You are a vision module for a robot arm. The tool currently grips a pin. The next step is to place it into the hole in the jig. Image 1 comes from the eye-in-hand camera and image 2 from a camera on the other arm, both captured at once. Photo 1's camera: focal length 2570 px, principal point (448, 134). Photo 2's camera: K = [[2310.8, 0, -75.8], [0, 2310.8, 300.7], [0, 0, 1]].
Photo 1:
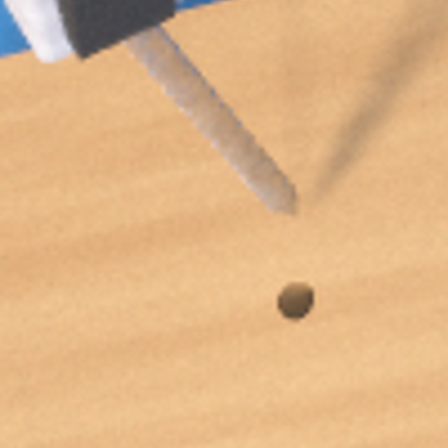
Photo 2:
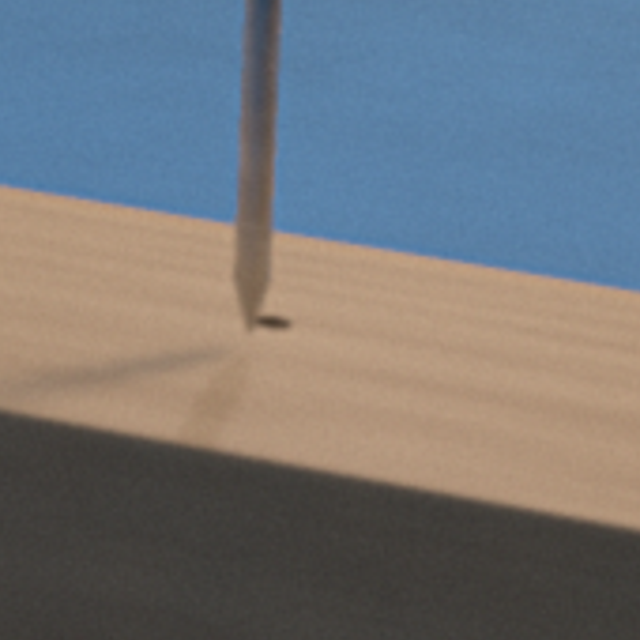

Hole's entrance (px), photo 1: (295, 300)
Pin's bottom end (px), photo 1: (295, 214)
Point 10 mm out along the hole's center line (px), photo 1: (233, 257)
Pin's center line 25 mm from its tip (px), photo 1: (164, 60)
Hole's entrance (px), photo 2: (272, 322)
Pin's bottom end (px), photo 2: (249, 332)
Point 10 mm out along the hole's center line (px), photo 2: (294, 177)
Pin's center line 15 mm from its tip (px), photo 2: (259, 105)
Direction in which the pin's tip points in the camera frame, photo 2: [0.01, 0.93, 0.36]
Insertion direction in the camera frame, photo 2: [-0.09, 0.93, 0.35]
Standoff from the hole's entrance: 1 mm
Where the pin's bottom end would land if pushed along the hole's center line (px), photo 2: (247, 347)
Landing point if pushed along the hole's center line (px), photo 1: (302, 219)

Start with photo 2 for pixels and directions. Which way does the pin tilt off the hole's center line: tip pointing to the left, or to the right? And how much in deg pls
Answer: Right, 5.7 degrees

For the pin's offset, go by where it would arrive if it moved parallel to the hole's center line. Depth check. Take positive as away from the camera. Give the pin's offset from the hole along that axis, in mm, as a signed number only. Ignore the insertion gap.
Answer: -5

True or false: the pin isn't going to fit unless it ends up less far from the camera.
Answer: False

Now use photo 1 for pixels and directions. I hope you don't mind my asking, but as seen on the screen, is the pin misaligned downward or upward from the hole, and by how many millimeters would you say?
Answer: Upward, 6 mm

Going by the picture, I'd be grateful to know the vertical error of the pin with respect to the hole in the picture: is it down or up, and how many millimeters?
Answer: Up, 6 mm
